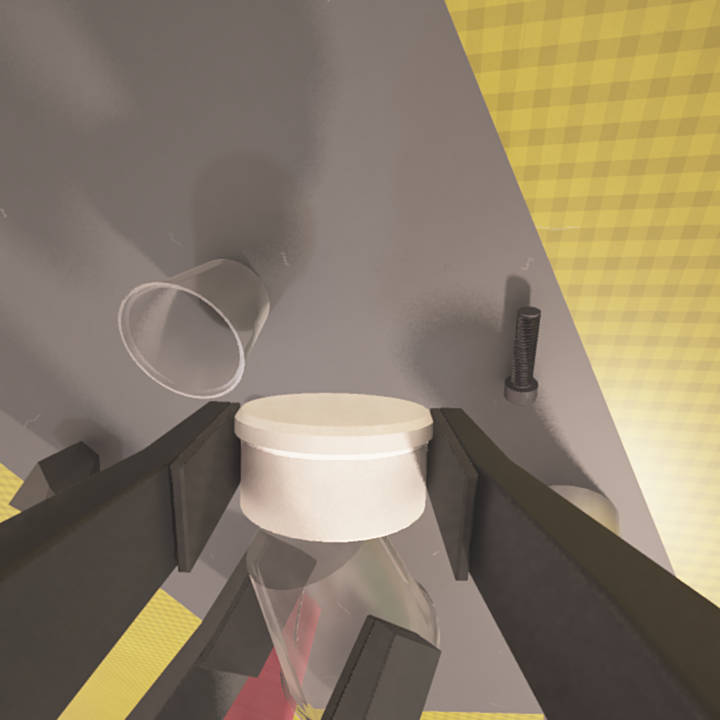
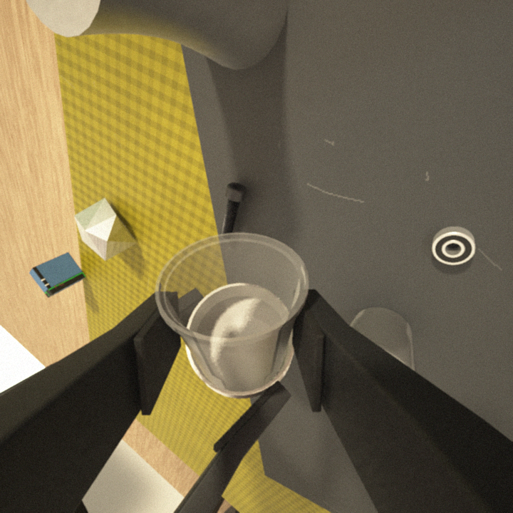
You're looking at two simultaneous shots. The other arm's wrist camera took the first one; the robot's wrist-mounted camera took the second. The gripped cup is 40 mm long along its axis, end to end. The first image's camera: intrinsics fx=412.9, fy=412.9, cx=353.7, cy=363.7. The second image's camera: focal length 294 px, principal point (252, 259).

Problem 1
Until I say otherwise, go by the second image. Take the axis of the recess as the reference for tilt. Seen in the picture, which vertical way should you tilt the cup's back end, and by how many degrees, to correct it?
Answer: Down, 25°
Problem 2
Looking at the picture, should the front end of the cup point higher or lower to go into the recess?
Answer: higher
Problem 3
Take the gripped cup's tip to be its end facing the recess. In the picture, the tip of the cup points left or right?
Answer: right
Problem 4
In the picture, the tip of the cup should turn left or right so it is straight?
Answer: left
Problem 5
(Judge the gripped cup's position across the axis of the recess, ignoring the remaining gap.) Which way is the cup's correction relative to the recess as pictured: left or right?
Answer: Left
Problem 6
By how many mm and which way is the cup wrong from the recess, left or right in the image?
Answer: 1 mm right
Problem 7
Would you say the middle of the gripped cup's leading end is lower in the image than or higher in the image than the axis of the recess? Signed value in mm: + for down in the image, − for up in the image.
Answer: 7
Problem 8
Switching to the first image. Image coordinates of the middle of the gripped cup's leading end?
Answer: (309, 531)
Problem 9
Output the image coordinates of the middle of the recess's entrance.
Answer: (333, 497)
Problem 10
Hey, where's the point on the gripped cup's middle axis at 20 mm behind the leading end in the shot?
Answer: (335, 588)
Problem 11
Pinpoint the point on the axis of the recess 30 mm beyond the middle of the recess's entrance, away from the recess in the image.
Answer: (331, 607)
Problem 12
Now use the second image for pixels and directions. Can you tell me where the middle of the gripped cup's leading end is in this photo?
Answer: (241, 350)
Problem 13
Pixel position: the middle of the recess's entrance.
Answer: (240, 334)
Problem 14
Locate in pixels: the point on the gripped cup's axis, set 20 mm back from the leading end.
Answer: (237, 318)
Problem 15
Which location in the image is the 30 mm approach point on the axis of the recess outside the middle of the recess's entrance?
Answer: (237, 318)
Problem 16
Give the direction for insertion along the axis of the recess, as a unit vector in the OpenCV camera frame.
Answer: [0.00, 0.41, 0.91]
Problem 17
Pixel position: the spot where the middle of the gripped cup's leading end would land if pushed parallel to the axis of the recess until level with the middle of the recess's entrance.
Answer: (241, 352)
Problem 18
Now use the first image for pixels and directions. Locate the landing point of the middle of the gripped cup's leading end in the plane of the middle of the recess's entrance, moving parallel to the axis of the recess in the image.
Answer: (309, 503)
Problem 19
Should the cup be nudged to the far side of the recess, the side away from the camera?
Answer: Yes
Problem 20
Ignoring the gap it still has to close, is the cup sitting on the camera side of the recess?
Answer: Yes
